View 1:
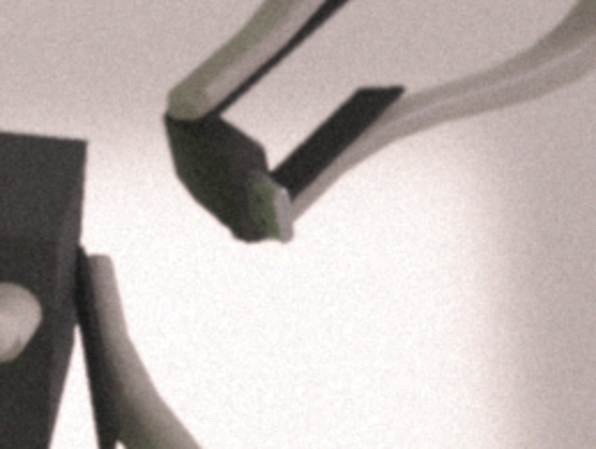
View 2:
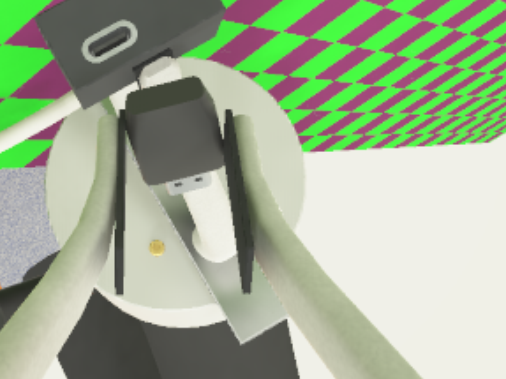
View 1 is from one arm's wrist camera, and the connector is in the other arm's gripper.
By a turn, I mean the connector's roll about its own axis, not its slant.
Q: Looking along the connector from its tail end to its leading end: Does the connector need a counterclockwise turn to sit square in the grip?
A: no
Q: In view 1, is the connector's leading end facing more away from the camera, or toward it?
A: toward
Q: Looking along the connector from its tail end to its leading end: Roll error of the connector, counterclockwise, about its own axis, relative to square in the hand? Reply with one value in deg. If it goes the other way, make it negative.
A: +10
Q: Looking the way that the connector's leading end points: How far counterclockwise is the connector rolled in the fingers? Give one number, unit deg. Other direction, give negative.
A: +10
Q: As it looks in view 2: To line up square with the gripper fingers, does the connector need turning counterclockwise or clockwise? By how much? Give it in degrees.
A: clockwise, 10°
